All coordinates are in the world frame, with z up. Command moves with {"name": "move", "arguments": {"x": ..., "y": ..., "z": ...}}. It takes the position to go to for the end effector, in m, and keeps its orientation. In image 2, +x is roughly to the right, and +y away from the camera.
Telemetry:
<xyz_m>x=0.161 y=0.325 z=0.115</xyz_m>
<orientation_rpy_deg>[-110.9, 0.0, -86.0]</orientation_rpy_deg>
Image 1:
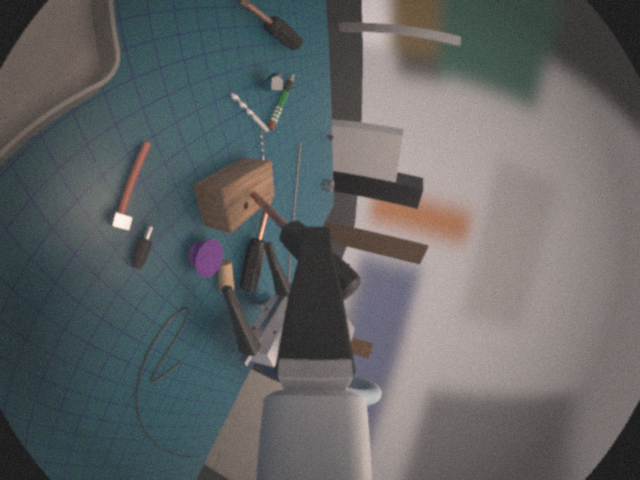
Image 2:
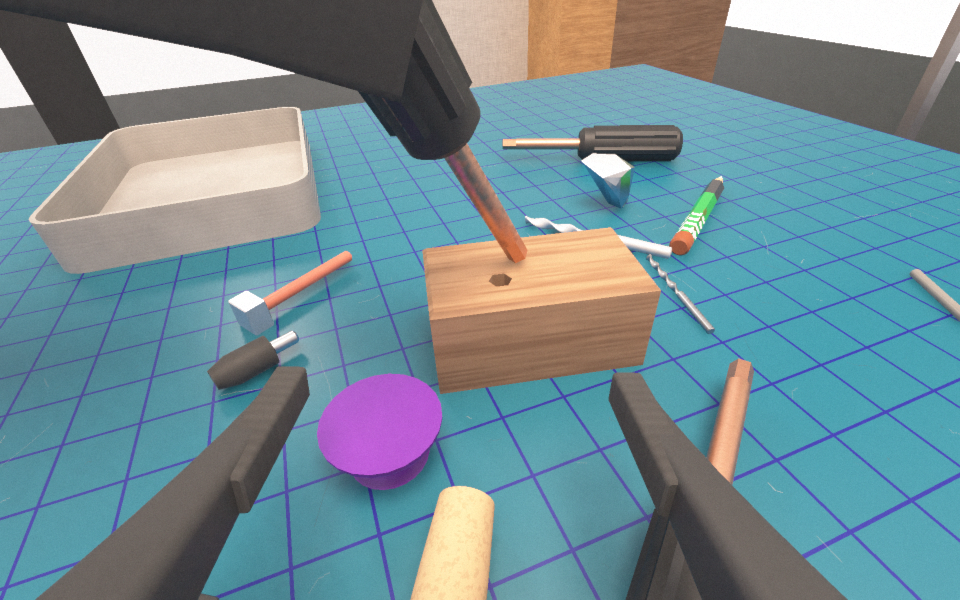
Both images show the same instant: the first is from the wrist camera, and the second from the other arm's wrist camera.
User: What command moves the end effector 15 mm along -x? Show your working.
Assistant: Now at x=0.161 y=0.325 z=0.115
Move by x=-0.015 y=0.000 z=0.000
x: 0.161 - 0.015 = 0.146
y: 0.325 + 0.000 = 0.325
z: 0.115 + 0.000 = 0.115
Final answer: {"name": "move", "arguments": {"x": 0.146, "y": 0.325, "z": 0.115}}
